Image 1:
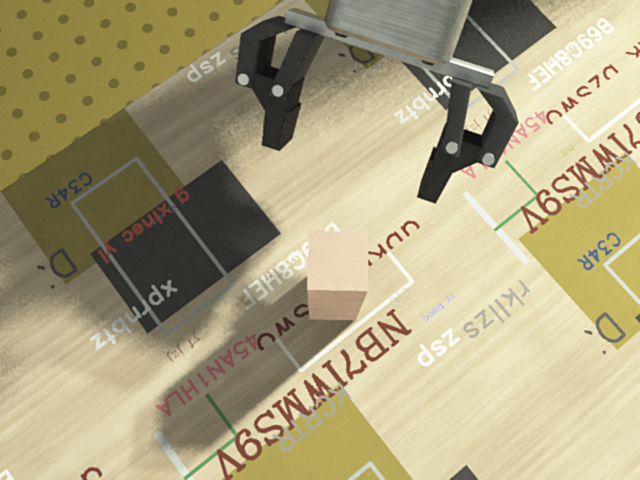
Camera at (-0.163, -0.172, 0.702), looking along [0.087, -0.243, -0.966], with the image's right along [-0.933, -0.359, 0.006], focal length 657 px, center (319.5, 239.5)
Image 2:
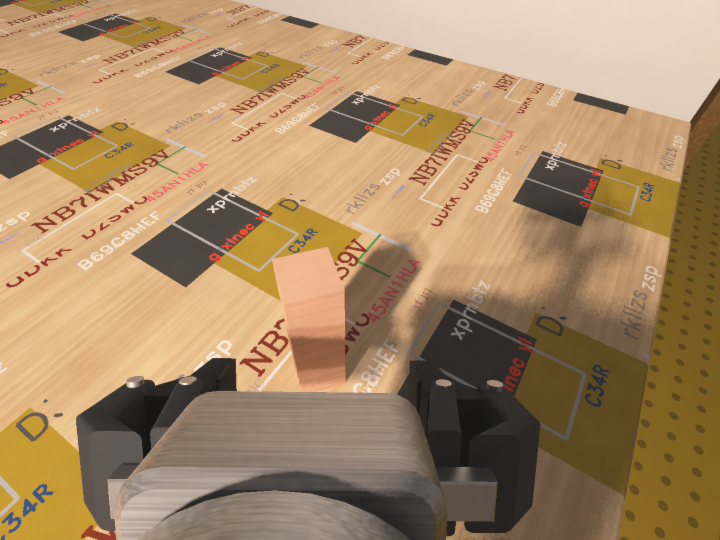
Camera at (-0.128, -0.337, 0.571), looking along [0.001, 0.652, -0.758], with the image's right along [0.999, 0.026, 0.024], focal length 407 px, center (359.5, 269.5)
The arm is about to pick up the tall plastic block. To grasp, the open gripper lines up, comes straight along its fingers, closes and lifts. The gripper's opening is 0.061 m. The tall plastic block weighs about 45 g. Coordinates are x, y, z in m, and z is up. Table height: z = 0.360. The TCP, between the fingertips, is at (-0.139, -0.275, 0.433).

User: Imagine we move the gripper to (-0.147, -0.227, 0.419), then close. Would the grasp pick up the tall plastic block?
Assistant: Yes
